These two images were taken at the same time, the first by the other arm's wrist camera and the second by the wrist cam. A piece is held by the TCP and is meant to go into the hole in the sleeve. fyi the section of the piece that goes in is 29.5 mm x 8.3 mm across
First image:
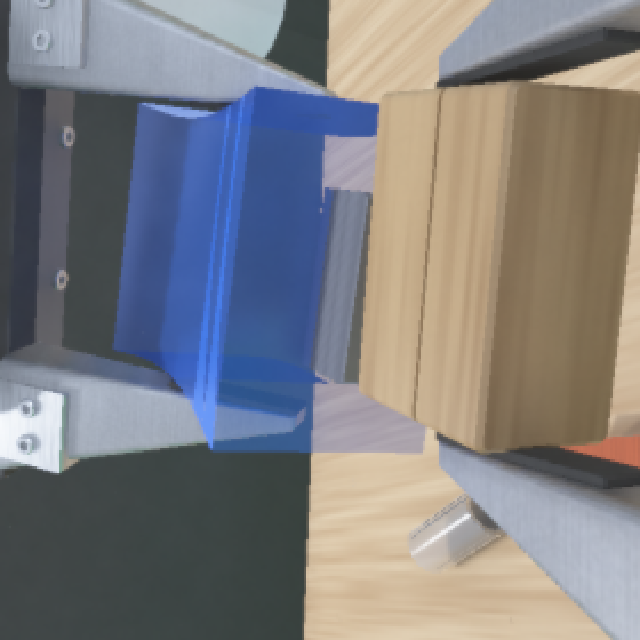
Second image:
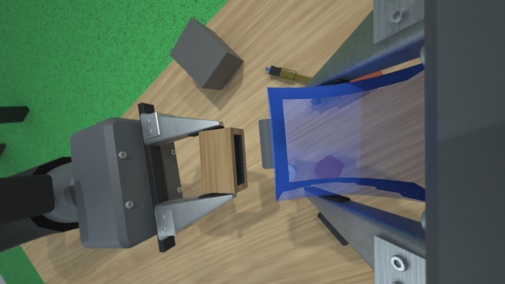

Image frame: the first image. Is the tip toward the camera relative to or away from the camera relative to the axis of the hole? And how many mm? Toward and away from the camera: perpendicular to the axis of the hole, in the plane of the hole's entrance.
away, 4 mm

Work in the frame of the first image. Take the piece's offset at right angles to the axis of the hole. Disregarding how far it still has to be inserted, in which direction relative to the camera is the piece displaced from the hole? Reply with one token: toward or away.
away

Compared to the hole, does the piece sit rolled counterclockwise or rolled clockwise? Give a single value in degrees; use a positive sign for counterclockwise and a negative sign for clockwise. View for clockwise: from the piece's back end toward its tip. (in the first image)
4

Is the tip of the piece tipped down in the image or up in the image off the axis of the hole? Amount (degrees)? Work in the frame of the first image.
down, 1°

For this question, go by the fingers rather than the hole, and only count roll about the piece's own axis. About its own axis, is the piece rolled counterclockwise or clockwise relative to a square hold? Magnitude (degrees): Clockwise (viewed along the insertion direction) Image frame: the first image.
counterclockwise, 3°

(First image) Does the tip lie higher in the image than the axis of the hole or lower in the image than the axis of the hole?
lower

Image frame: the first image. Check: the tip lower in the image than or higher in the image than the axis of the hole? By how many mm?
lower, 8 mm

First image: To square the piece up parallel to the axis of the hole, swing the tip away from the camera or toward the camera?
away
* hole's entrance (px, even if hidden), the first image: [428, 248]
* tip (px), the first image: [378, 292]
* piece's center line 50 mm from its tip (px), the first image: [254, 251]
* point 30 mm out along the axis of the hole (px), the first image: [318, 227]
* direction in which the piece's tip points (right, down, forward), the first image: [0.28, 0.14, -0.95]
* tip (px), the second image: [262, 144]
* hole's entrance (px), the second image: [239, 159]
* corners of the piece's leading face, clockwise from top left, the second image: [258, 121], [262, 121], [266, 165], [262, 167]
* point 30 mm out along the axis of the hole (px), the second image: [285, 156]
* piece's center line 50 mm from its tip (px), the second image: [352, 137]
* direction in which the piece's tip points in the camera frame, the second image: [-0.93, 0.07, 0.35]
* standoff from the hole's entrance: 15 mm
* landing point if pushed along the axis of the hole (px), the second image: [240, 145]
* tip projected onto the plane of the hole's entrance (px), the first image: [441, 310]

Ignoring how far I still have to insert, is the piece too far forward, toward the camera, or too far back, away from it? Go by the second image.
It's too far back.
